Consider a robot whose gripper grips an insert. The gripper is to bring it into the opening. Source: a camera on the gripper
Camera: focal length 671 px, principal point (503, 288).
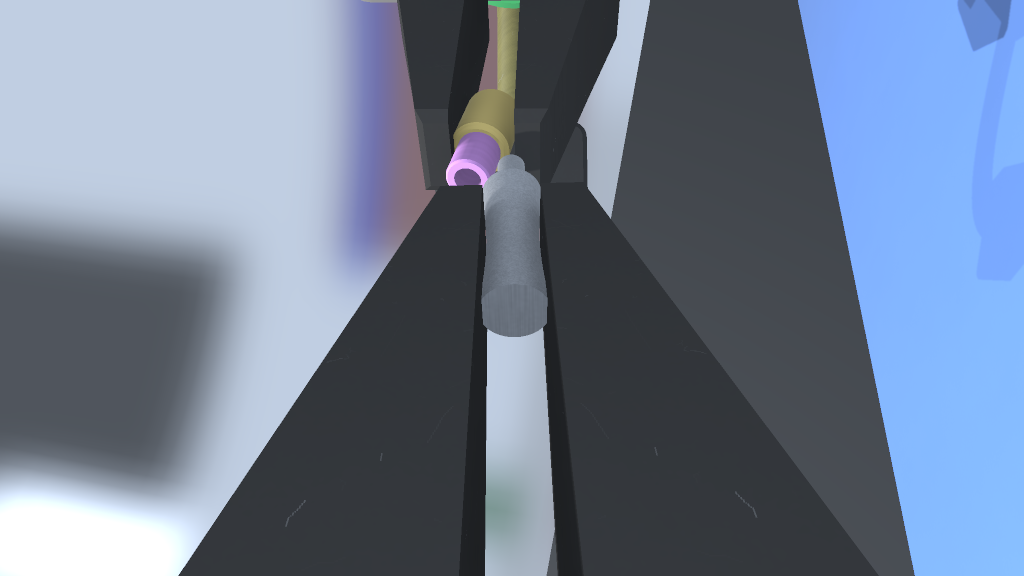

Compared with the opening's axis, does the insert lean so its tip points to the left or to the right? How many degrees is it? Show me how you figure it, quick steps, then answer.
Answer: Tip at (511, 166)
30 mm back along its center line: (514, 283)
If it were straight, that would be at (470, 288)
The difference has a component of 38.3 px to the right
At about 7.36 px/mm, that's 38.3 / 7.36 = 5.2 mm
Its tail end leans asin(5.2 / 30) = 10° that way, so its tip points to the left
Answer: 10° left

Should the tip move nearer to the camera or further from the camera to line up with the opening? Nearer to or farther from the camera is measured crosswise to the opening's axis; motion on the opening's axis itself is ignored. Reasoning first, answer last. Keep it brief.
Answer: Tip at (511, 166), opening at (467, 180)
Gap along the axis ≈ 2.8 mm
Pushed straight in, it lands at (514, 156)
Its miss has a component of 38.5 px nearer to the camera
Scale that way ≈ 4.66 px/mm
Offset = 38.5 / 4.66 = 8.3 mm
Answer: Further

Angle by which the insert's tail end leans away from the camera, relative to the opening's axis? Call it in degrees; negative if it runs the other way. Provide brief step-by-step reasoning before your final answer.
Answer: Tip at (511, 166)
30 mm back along its center line: (514, 283)
If it were straight, that would be at (470, 288)
The difference has a component of 17.0 px nearer to the camera
At about 5.17 px/mm, that's 17.0 / 5.17 = 3.3 mm
Its tail end leans asin(3.3 / 30) = 6° that way, so its tip points further from the camera
Answer: -6

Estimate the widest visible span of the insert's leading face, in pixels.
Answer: 27

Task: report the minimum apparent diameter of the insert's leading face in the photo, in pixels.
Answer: 24

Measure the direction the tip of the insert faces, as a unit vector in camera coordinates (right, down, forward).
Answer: [0.00, -0.66, 0.75]

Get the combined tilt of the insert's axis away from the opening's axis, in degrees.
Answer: 12

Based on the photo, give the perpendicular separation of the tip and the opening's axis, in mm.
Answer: 10.3
